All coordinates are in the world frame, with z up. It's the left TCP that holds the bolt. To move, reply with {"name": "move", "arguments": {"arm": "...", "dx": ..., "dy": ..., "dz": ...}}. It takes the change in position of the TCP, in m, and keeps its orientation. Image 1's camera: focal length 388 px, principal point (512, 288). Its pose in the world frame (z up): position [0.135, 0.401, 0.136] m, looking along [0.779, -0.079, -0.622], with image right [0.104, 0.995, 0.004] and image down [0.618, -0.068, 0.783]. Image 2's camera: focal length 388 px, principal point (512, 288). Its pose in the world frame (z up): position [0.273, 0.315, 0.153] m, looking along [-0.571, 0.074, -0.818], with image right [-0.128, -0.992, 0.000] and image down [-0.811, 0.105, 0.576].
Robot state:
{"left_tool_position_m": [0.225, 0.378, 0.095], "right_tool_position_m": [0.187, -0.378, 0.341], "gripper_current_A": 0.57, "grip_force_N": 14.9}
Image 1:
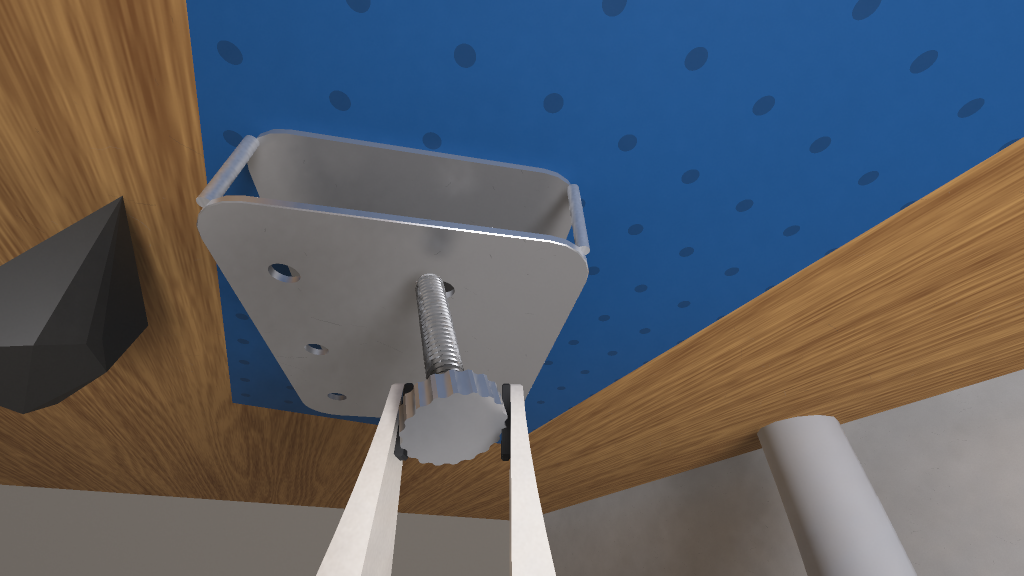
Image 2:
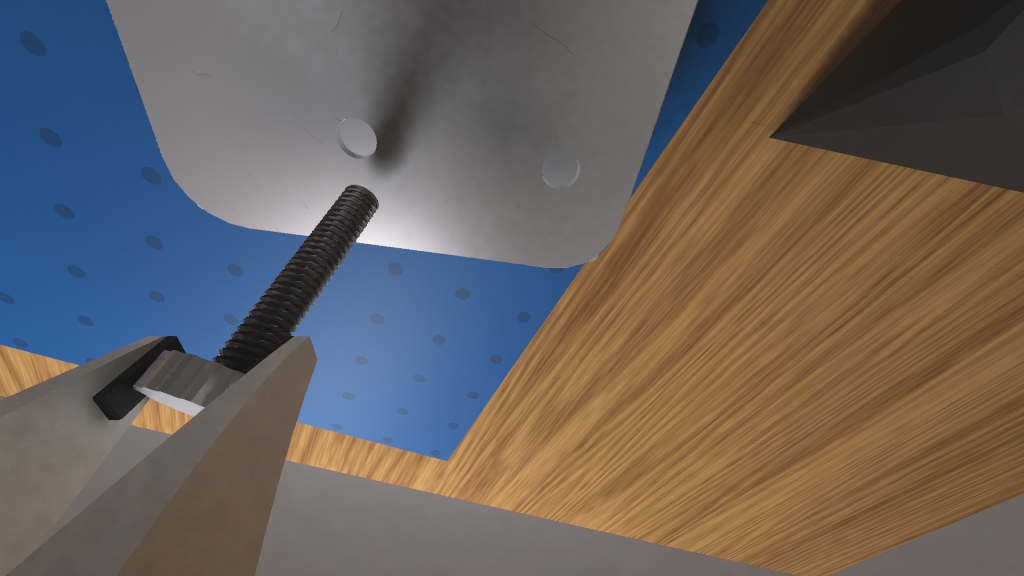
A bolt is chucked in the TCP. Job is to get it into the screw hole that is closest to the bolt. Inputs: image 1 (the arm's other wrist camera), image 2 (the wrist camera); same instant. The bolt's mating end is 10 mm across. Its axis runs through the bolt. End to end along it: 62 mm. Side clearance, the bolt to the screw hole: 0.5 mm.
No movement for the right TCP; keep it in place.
{"name": "move", "arguments": {"arm": "right", "dx": 0.000, "dy": 0.000, "dz": 0.000}}

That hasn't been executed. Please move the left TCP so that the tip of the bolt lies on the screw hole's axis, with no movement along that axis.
{"name": "move", "arguments": {"arm": "left", "dx": 0.014, "dy": 0.000, "dz": 0.000}}
